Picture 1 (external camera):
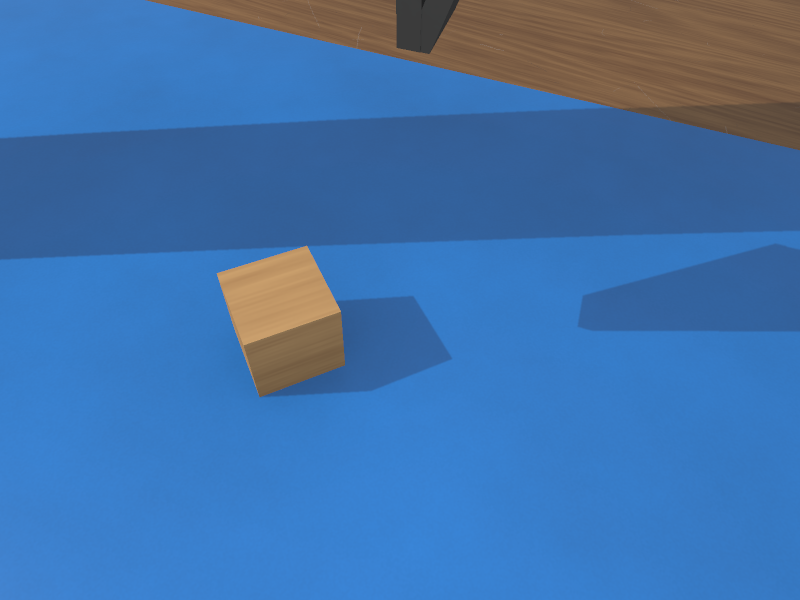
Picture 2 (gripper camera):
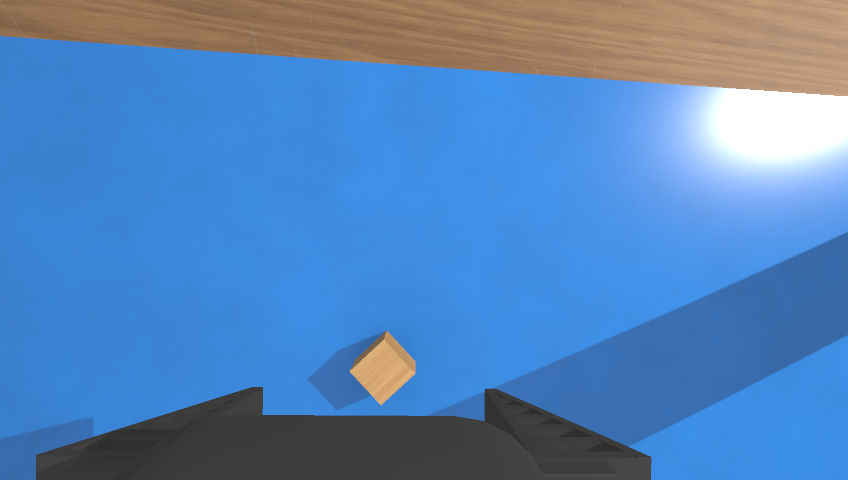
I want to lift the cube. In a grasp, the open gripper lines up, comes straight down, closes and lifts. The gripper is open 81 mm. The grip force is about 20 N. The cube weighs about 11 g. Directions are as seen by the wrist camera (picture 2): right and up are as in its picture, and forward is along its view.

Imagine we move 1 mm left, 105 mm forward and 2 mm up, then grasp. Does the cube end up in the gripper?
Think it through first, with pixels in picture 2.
Open fingertips: [324, 335] and [459, 337]
Their height above the table: 6 mm
Way in: clear.
The fingers overlap it by 20 mm from their tips.
They meet a corner or a slope.
That's too steep for friction to hold.
Answer: No

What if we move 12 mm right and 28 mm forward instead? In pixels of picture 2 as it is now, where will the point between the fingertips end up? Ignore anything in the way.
[408, 380]
